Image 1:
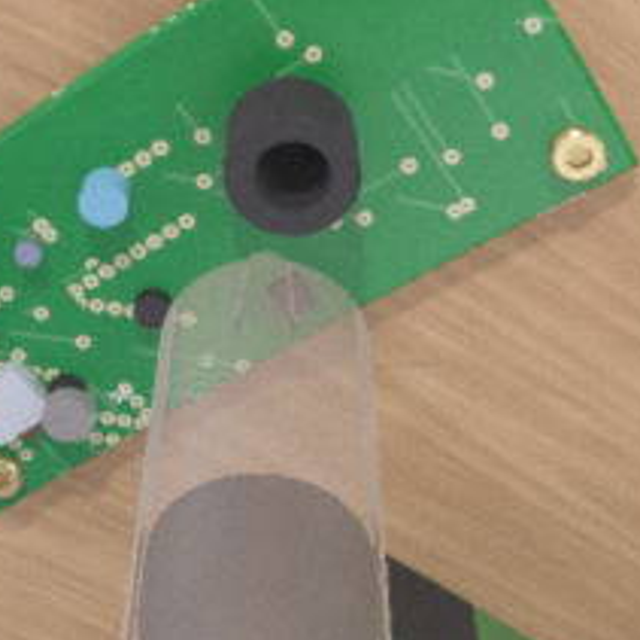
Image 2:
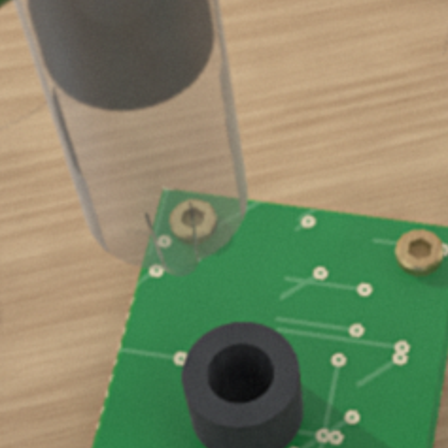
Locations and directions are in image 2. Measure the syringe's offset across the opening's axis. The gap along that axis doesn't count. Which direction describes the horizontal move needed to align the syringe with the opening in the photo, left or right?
Right
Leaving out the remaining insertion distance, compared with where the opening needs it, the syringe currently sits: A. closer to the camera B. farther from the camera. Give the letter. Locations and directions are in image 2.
B
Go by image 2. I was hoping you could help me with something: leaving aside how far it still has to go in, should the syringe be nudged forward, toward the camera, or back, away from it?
forward
